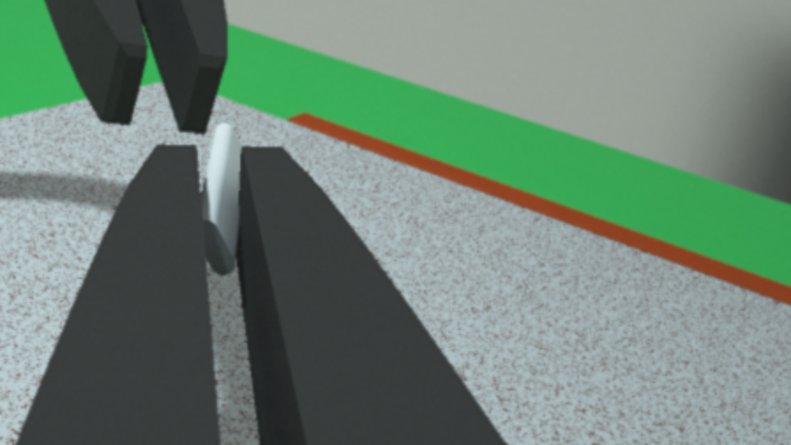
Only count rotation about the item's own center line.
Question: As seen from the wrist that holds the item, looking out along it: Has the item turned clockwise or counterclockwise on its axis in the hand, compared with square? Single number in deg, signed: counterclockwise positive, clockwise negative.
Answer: 28
